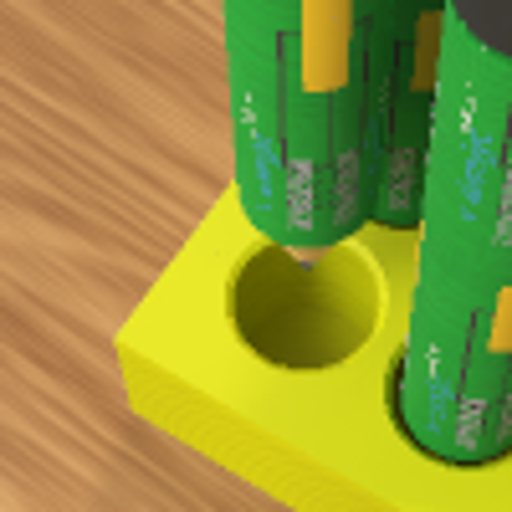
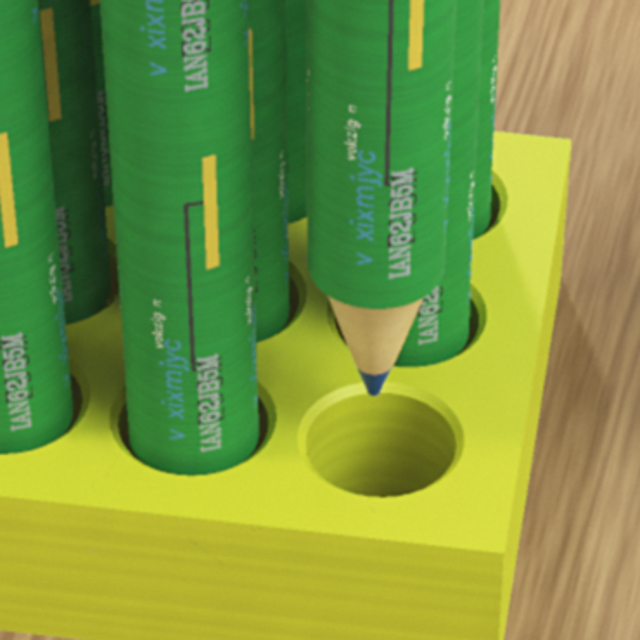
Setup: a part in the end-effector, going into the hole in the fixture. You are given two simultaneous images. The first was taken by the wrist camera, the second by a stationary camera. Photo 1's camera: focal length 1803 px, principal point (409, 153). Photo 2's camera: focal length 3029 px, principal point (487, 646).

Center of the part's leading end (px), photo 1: (308, 262)
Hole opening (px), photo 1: (306, 297)
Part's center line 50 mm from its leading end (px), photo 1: (308, 80)
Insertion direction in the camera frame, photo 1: [-0.05, 0.49, 0.87]
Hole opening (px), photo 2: (381, 438)
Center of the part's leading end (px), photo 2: (373, 391)
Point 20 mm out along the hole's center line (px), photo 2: (382, 335)
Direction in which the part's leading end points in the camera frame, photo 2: [-0.04, 0.67, 0.74]
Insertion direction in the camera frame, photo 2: [-0.04, 0.67, 0.74]
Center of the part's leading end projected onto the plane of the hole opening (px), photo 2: (372, 439)
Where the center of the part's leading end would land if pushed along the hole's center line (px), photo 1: (309, 290)
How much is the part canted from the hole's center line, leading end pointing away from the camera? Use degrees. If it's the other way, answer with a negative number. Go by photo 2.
0
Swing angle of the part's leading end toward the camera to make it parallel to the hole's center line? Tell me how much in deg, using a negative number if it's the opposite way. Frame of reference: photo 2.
0
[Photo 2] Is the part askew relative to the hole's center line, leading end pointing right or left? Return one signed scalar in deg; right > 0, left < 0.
0
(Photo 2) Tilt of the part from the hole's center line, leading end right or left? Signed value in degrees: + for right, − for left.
0
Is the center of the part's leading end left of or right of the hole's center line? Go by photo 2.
Left
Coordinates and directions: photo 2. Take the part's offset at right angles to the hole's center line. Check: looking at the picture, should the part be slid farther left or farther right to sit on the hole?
Farther right
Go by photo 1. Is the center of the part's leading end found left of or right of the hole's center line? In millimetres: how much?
Right, 0.4 mm
